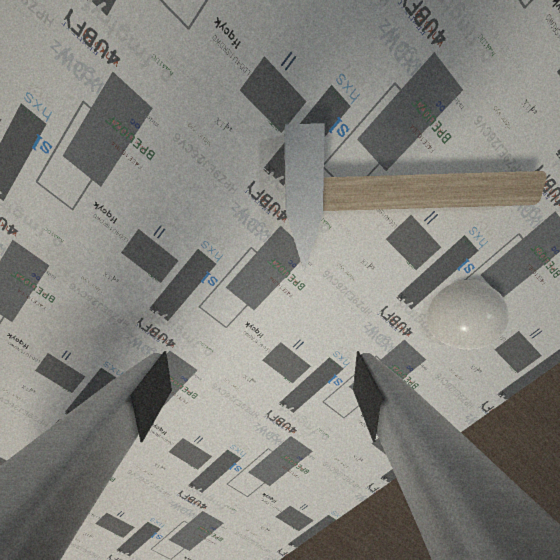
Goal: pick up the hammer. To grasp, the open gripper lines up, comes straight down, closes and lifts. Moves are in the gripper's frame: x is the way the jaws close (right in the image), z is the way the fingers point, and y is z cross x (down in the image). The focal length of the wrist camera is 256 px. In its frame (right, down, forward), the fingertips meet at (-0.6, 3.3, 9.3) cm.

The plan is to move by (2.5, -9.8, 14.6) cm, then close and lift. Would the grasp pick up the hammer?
Yes

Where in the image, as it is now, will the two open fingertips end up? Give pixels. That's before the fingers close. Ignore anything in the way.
(260, 148) and (345, 148)

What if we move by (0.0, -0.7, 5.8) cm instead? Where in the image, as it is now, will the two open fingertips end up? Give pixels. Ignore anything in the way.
(209, 295) and (326, 295)

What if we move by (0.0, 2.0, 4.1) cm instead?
(205, 355) and (329, 355)

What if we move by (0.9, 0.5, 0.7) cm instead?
(201, 371) and (372, 371)

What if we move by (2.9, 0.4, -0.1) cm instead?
(250, 383) and (434, 383)

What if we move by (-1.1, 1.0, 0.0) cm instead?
(144, 394) and (324, 394)

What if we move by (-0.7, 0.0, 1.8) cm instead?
(170, 343) and (325, 343)

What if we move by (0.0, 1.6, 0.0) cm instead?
(174, 406) and (351, 406)

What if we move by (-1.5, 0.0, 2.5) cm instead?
(158, 336) and (306, 336)
